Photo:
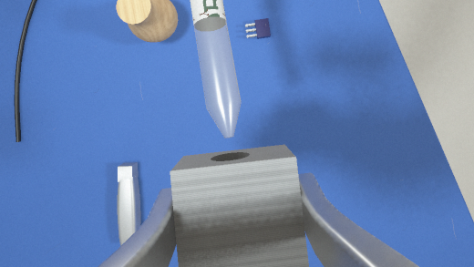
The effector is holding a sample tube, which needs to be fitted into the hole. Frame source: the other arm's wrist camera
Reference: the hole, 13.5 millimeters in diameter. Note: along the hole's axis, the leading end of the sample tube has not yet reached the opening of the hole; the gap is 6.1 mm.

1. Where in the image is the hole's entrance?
[230, 156]
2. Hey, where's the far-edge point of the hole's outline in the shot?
[229, 153]
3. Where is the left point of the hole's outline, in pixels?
[210, 158]
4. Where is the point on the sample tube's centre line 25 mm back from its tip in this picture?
[218, 70]
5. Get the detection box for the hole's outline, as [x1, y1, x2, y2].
[210, 152, 249, 161]
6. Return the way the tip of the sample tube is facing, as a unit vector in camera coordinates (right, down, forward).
[0.18, 0.94, -0.29]
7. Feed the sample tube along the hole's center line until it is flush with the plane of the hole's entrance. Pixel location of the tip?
[230, 154]
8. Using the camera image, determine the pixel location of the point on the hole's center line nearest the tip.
[228, 138]
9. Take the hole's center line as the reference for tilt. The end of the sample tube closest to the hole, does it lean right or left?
It leans right.
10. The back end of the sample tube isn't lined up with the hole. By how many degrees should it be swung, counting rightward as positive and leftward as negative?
+4°
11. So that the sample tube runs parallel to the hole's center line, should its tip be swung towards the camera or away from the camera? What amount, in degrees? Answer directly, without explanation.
13° away
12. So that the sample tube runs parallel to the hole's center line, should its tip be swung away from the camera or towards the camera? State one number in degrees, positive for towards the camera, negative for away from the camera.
-13
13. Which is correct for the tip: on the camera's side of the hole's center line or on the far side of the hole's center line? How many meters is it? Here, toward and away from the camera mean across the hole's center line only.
0.0030 m to the far side
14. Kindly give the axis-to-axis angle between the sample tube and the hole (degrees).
13
